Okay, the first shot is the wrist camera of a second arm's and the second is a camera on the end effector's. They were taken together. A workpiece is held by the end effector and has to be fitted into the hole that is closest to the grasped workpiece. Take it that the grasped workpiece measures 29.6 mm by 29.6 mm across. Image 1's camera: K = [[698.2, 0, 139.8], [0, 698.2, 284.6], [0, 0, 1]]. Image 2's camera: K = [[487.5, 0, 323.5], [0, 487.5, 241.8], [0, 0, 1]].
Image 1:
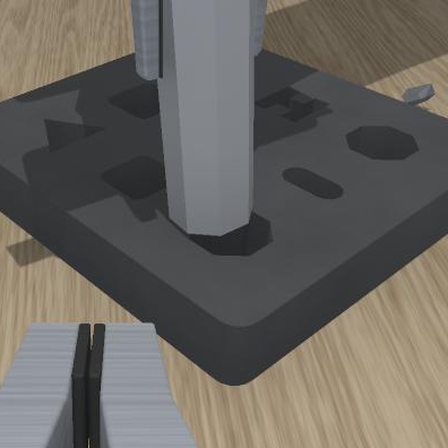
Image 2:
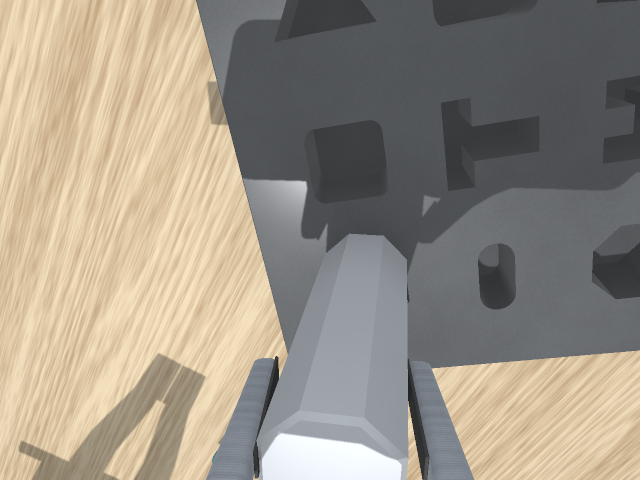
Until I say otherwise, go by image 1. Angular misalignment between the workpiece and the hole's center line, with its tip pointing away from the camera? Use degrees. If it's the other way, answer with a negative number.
0.7
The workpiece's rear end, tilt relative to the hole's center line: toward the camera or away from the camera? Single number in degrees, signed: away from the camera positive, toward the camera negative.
-0.7
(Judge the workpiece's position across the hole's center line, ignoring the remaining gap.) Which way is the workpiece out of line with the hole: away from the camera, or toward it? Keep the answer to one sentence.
It is out of line away from the camera.
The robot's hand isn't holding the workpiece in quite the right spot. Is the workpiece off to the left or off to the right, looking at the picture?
It's off to the left.
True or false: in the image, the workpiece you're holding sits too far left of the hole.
True
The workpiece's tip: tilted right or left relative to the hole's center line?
right
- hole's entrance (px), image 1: (230, 230)
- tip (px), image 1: (211, 213)
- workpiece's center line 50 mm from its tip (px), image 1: (206, 89)
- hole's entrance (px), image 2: (368, 291)
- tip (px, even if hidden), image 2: (365, 270)
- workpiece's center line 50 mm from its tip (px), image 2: (351, 350)
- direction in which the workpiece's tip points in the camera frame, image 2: [0.15, -0.38, 0.91]
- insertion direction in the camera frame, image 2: [0.09, -0.42, 0.90]
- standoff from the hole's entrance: 2.2 mm
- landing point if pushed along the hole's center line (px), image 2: (365, 267)
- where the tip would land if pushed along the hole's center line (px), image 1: (211, 218)
